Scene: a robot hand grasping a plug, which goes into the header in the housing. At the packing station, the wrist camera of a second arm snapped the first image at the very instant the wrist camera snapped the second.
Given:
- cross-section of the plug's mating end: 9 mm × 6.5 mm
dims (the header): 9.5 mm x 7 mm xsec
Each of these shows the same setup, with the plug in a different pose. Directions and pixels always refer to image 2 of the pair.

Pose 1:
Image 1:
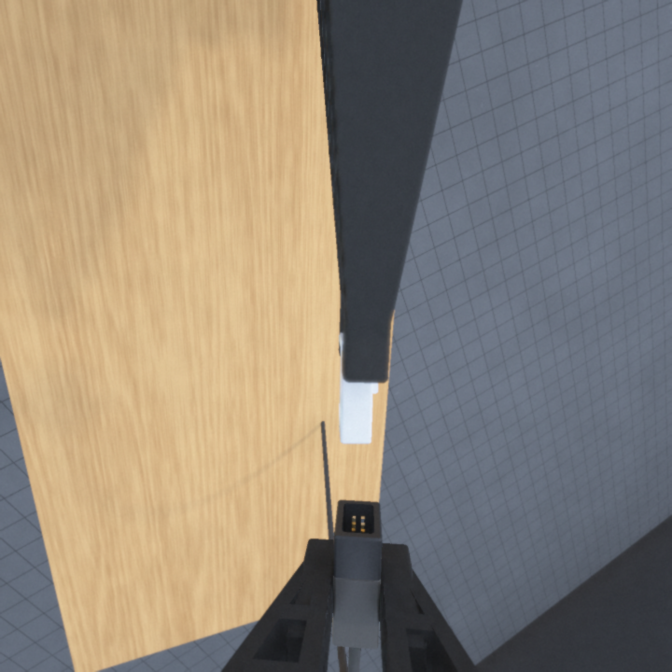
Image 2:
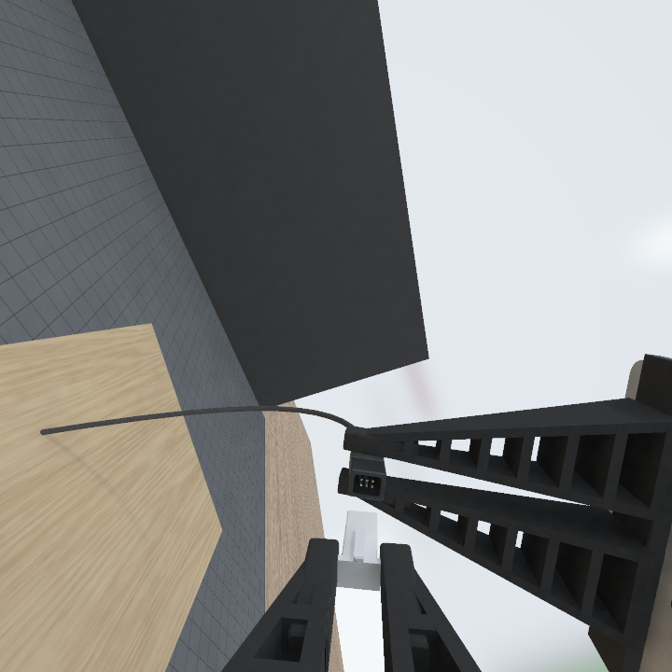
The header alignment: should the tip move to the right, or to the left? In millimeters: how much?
Right, 2 mm

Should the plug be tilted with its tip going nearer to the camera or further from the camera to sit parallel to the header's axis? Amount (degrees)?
Nearer, 1°

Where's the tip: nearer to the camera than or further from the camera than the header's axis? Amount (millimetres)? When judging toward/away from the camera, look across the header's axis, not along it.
Further, 1 mm

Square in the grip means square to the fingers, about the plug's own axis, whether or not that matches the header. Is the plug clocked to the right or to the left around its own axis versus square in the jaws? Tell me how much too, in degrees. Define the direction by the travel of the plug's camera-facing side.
0°

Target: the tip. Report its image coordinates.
(362, 521)

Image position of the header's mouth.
(367, 485)

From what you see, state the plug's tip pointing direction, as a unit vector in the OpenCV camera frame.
[0.11, -0.08, 0.99]

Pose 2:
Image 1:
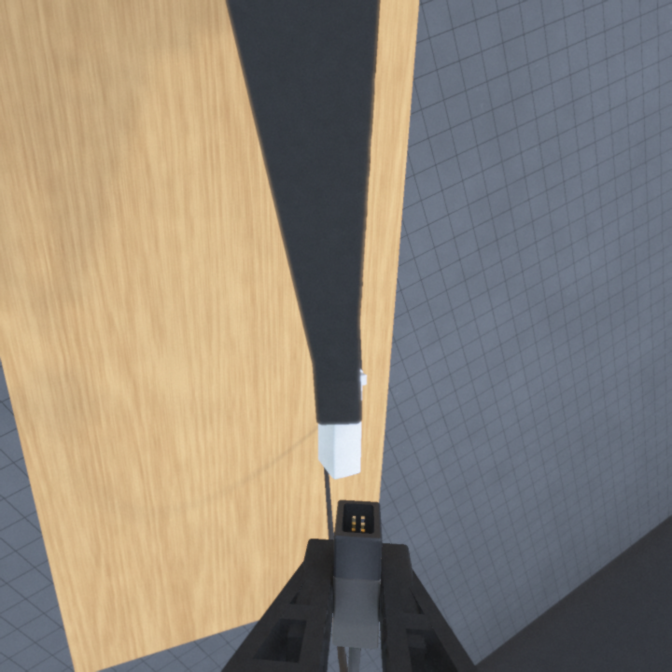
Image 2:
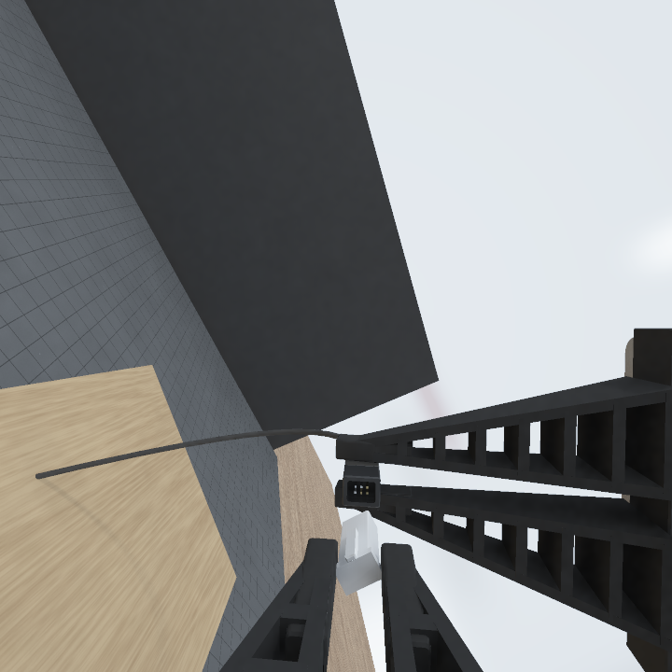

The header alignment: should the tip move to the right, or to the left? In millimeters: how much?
0 mm

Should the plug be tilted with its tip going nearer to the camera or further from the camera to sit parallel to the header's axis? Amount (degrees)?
0°

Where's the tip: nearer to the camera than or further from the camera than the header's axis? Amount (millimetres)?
Further, 5 mm

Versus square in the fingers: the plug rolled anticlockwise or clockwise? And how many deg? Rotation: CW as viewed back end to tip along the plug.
Anticlockwise, 29°

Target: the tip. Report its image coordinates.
(359, 525)

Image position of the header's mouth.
(361, 491)

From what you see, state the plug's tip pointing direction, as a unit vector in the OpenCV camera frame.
[0.08, 0.00, 1.00]

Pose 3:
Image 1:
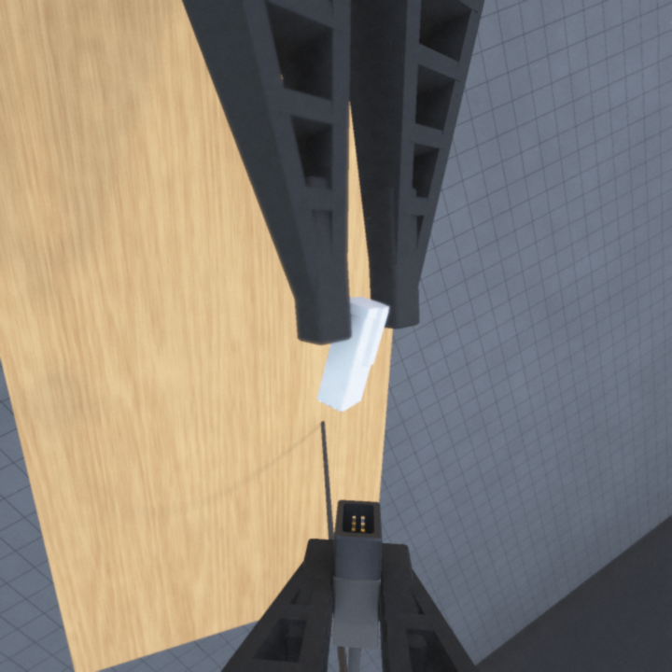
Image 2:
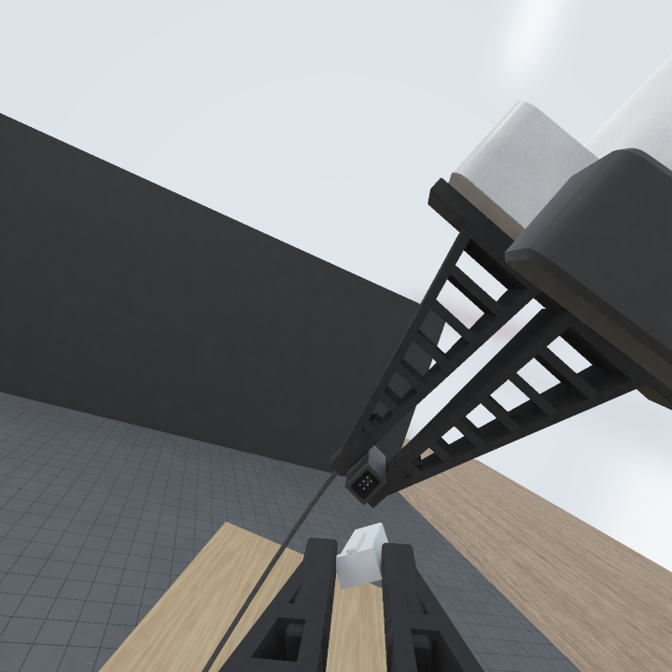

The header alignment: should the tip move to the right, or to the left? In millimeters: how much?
Left, 3 mm

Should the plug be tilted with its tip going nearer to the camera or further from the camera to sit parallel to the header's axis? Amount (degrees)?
Nearer, 11°

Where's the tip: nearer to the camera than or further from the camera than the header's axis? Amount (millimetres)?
Further, 4 mm

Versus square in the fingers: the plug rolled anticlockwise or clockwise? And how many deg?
Anticlockwise, 21°

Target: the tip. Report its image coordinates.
(371, 537)

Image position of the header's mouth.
(365, 484)

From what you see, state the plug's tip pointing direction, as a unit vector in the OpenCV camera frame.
[0.25, 0.19, 0.95]

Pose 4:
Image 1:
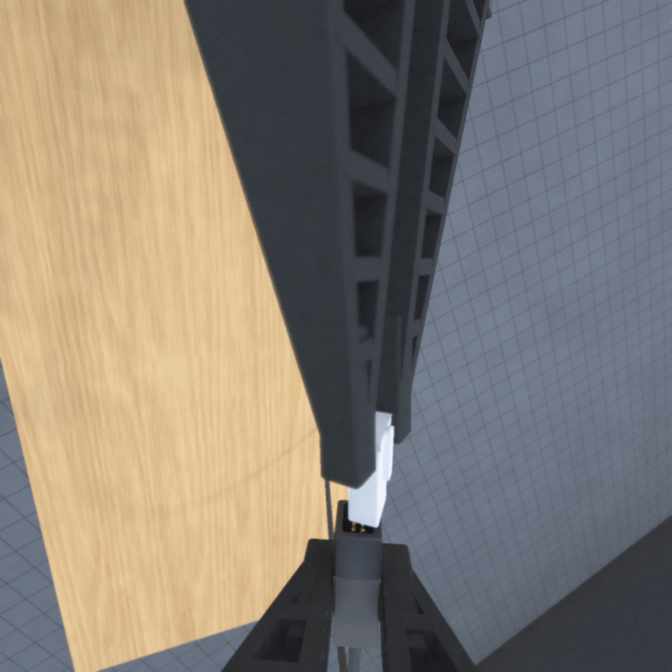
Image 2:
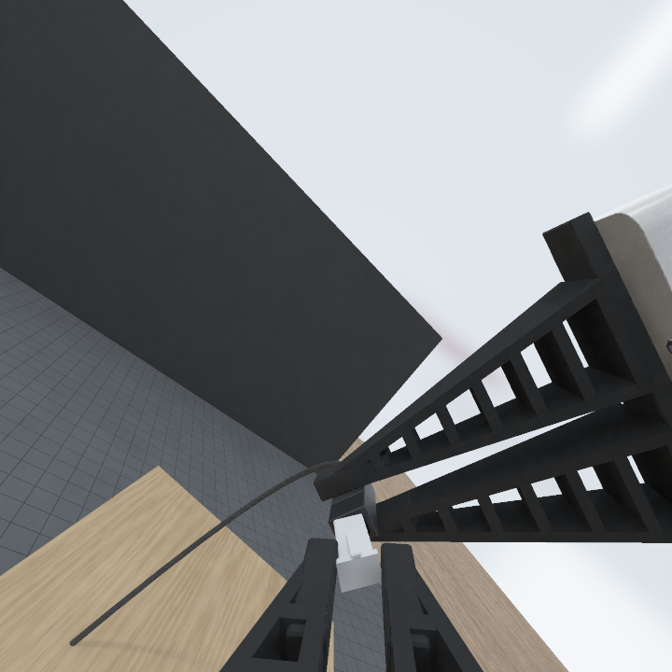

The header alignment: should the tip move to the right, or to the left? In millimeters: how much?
Right, 1 mm

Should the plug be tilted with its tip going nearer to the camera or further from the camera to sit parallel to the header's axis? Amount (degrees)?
Nearer, 4°

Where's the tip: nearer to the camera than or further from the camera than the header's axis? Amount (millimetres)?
Nearer, 2 mm

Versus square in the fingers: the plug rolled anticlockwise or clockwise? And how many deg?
Anticlockwise, 13°

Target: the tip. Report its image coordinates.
(349, 527)

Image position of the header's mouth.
(352, 528)

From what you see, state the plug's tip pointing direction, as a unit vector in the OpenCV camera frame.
[-0.08, 0.04, 1.00]
